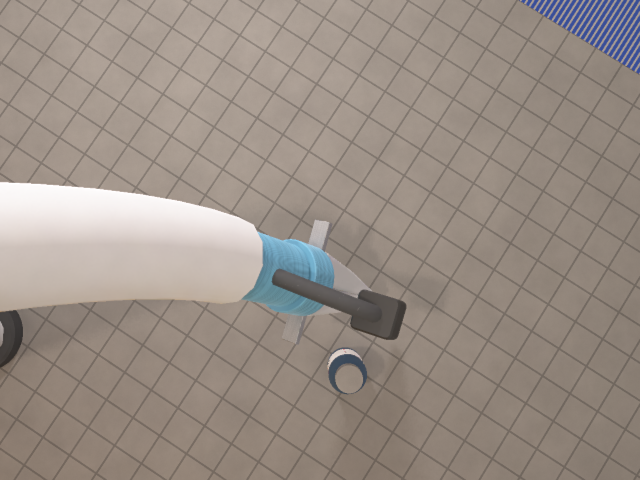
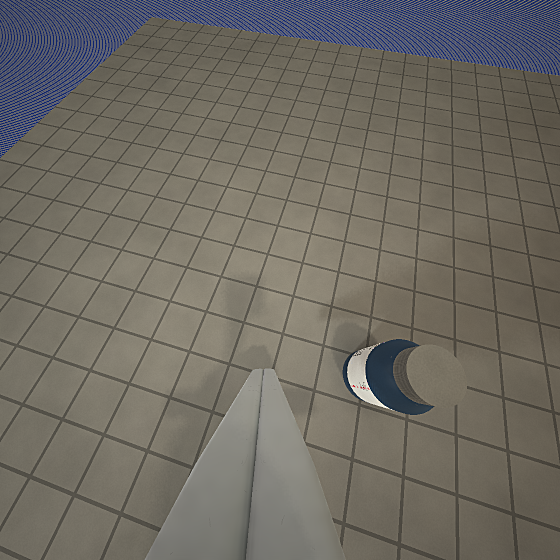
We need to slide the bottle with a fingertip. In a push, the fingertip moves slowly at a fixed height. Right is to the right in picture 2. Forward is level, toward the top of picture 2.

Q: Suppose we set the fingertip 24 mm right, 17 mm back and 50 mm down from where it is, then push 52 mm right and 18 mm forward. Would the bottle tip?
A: No

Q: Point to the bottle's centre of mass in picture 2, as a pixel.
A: (388, 374)
